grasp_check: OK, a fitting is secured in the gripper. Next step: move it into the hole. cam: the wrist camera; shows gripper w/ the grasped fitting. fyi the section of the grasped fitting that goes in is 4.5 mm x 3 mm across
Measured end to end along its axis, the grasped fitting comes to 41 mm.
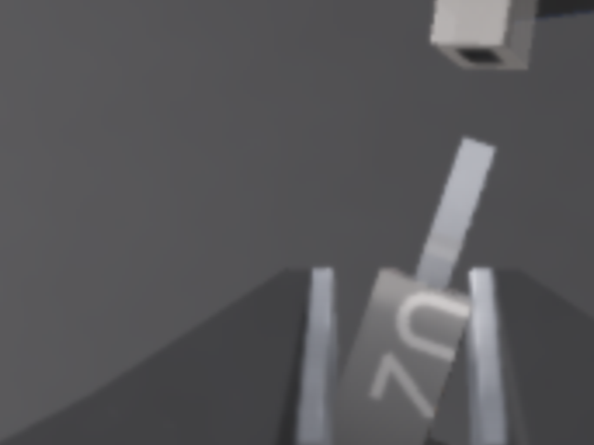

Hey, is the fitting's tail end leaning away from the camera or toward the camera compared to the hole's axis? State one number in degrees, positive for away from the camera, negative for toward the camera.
4
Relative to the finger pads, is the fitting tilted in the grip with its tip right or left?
Right
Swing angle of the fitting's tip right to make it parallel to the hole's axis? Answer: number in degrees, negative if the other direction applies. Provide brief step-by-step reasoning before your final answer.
Tip at [480, 145]
20 mm back along its center line: [408, 349]
If it were straight, that would be at [448, 361]
The difference has a component of 41.6 px left
At about 10.85 px/mm, that's 41.6 / 10.85 = 3.8 mm
Its tail end leans asin(3.8 / 20) = 11° that way, so its tip points right
=> -11
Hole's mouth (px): [480, 56]
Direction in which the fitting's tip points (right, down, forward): [0.33, -0.94, -0.06]
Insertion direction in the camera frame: [0.15, -0.99, 0.02]
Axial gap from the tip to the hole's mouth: 7.7 mm
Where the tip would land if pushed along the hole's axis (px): [492, 62]
